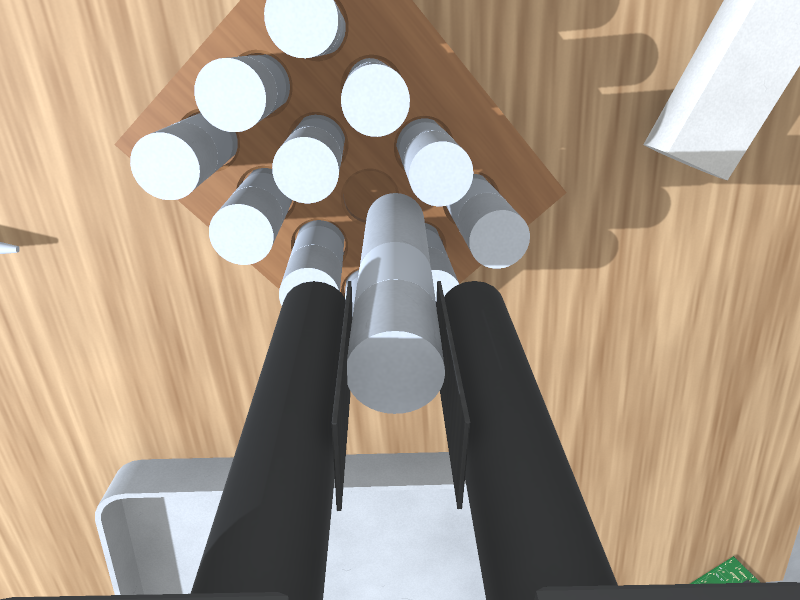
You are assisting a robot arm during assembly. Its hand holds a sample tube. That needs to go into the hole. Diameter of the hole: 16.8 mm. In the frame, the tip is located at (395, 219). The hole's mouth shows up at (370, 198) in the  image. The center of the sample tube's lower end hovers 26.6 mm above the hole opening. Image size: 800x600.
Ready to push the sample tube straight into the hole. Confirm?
Not yet. Tilt the sample tube's back end 3.3 deg right and 2.9 deg up in the image, pivoting on its tip. Move the sample tube 6 mm left and 1 mm down in the image. Then guide it straight in.

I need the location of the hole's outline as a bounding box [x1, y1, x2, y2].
[343, 171, 396, 223]

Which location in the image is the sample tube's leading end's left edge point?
(369, 219)

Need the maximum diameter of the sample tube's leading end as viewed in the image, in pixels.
51 px

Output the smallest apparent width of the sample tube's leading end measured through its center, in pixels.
49 px

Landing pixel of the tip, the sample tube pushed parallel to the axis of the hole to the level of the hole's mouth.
(390, 196)
